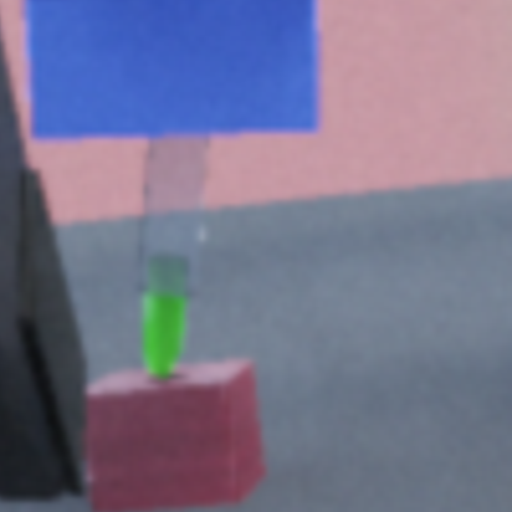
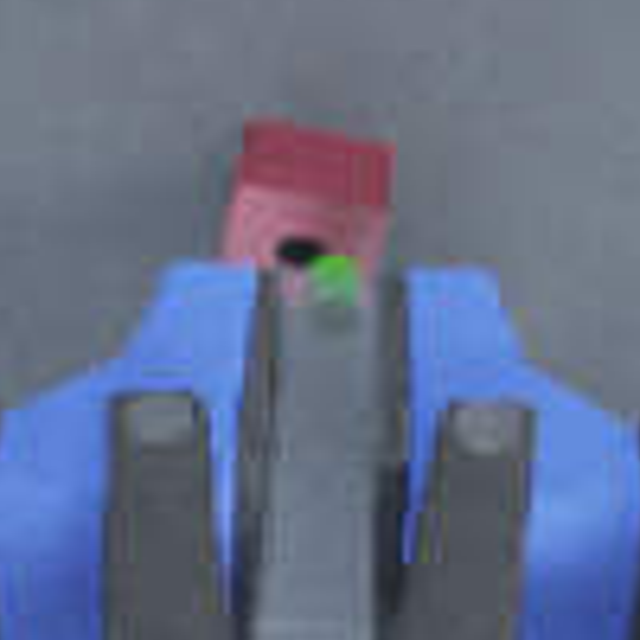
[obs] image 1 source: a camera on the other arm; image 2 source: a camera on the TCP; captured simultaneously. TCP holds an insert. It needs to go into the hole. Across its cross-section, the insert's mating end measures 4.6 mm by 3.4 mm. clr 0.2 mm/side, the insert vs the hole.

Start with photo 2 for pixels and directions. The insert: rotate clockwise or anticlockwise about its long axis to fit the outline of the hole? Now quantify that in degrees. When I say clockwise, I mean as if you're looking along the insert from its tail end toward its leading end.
Can't tell exactly from this view: somewhere between 25 degrees clockwise and 6 degrees anticlockwise. I'd look again from closer, or from another side.

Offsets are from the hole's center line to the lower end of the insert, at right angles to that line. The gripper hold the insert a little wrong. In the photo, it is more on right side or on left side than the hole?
Right side

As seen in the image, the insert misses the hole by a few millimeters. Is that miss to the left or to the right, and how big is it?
To the right, 3.2 mm
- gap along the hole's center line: 0.8 mm
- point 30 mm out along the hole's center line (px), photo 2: [278, 496]
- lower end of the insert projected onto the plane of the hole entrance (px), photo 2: [334, 258]

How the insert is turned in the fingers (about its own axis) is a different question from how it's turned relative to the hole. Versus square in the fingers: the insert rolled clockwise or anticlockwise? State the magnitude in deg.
Can't tell exactly from this view: probably between 10 degrees clockwise and 21 degrees anticlockwise. I'd look again from closer, or from another side.

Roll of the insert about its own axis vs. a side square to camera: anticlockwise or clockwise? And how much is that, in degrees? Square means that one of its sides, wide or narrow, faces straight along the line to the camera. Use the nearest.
Can't tell exactly from this view: somewhere between 33 degrees clockwise and 7 degrees anticlockwise. A closer look or another angle would help.
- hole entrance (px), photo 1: [167, 377]

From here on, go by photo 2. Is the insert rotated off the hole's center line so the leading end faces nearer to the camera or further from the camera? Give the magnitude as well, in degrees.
12 degrees further

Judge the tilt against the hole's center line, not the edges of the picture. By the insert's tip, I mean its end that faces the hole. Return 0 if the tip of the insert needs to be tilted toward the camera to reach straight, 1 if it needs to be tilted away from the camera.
0
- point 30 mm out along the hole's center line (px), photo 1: [126, 37]
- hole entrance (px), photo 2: [301, 253]
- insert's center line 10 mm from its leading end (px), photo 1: [169, 259]
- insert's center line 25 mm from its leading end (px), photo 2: [326, 411]
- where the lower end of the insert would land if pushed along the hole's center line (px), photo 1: [161, 381]
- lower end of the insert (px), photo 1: [160, 373]
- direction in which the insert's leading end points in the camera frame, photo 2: [-0.04, -0.33, 0.94]
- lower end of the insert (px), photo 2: [334, 263]
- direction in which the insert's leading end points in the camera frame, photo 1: [-0.09, 0.98, 0.17]

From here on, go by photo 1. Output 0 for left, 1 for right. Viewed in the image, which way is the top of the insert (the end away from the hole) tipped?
1
